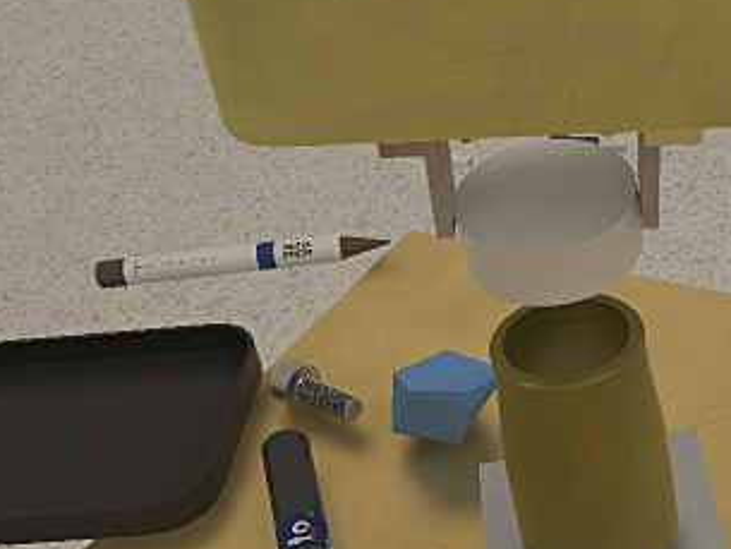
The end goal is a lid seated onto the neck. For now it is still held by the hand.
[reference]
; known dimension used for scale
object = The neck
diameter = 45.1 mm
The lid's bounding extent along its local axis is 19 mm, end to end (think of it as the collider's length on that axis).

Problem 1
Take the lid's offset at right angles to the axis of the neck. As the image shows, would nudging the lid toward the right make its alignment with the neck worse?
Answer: Yes
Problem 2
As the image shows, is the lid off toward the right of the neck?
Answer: Yes
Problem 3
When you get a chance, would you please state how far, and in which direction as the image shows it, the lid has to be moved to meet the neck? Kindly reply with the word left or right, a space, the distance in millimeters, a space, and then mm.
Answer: left 1.1 mm
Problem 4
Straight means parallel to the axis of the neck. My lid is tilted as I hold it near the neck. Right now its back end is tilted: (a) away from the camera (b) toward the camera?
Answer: b
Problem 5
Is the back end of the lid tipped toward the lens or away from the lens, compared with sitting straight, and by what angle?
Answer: Toward the lens, 5°
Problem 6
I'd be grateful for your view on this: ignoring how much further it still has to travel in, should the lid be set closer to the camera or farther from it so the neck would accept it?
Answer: closer
